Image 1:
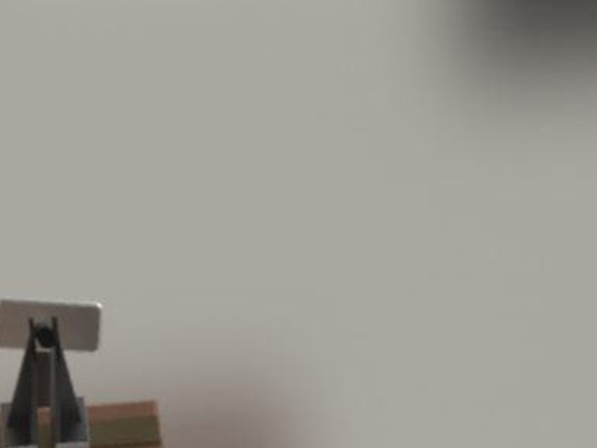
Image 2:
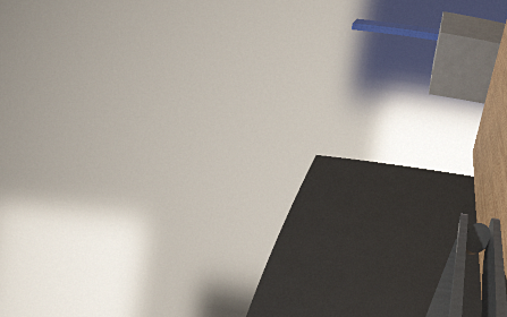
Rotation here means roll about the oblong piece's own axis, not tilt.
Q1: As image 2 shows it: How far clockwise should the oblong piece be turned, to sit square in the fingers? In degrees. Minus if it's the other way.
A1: -17
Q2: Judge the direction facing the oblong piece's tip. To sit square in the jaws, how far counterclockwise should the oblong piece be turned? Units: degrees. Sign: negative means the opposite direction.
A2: -17
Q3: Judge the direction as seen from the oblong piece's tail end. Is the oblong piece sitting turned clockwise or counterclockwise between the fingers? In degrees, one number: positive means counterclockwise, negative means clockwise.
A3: -17
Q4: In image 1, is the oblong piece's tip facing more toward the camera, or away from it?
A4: Toward
